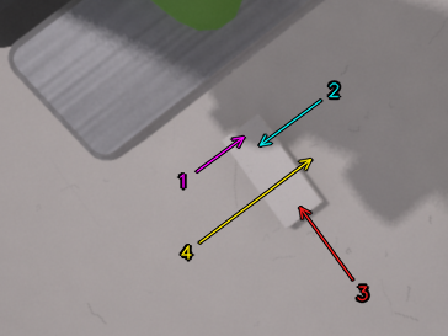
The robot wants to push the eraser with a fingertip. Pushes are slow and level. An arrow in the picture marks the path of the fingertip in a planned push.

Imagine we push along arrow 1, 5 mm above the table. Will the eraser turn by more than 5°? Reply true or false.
true
